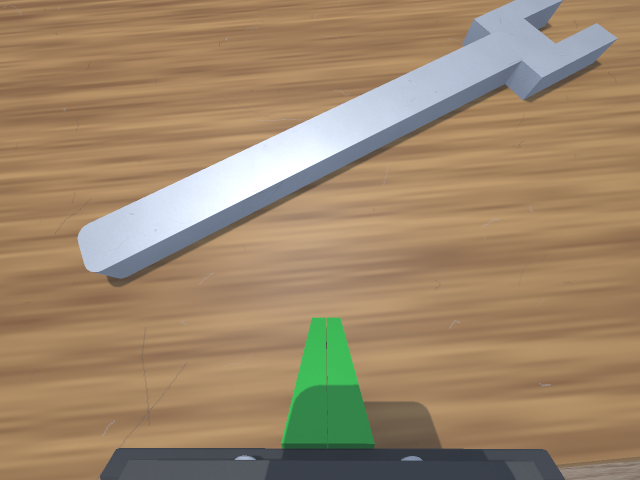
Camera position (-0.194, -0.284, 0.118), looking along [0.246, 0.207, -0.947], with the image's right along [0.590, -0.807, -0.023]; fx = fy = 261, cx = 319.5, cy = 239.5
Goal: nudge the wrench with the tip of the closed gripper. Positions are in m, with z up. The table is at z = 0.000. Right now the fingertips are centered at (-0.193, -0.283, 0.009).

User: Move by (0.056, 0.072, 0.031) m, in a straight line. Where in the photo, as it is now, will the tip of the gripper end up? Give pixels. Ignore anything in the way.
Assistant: (261, 91)

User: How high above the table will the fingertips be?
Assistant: 0.040 m

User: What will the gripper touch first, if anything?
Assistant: Nothing
